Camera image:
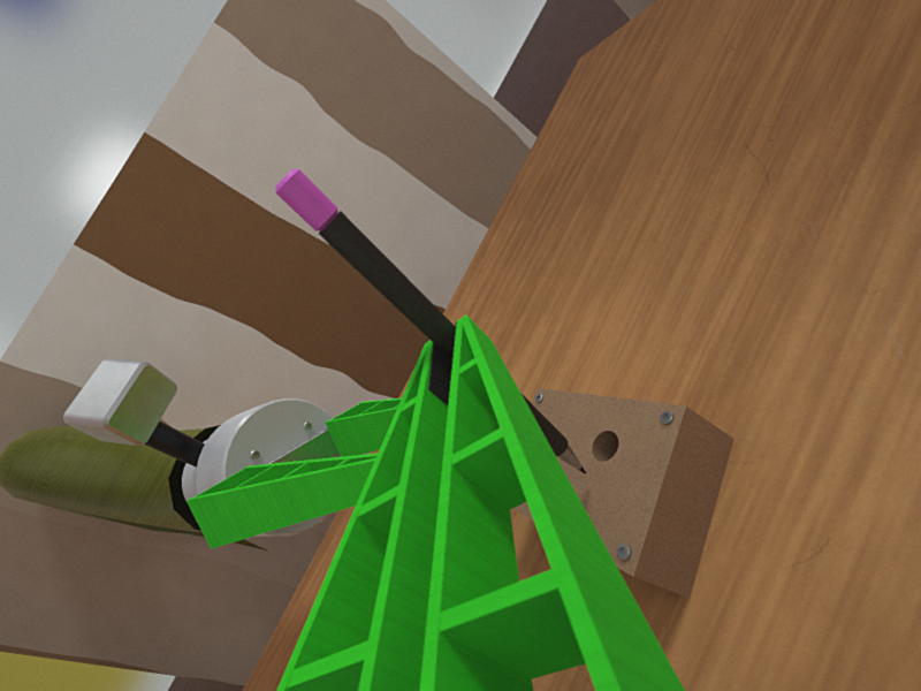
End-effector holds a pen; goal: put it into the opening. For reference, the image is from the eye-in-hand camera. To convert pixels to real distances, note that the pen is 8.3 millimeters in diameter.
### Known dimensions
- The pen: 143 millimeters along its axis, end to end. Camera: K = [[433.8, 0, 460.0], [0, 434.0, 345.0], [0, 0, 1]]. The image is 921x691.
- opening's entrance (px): [605, 445]
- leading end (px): [585, 473]
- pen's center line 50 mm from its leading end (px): [508, 398]
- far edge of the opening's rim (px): [594, 440]
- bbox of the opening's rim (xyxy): [592, 430, 618, 461]
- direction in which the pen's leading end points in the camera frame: [0.64, 0.63, 0.43]
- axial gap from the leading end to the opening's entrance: 5 mm
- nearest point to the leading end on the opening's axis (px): [596, 440]
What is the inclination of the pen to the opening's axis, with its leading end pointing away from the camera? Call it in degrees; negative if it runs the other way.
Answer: 4
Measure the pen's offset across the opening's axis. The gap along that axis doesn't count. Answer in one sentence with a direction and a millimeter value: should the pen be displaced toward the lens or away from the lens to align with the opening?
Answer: It should be displaced 2 mm away from the lens.
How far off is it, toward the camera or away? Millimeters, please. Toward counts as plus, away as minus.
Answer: +2 mm
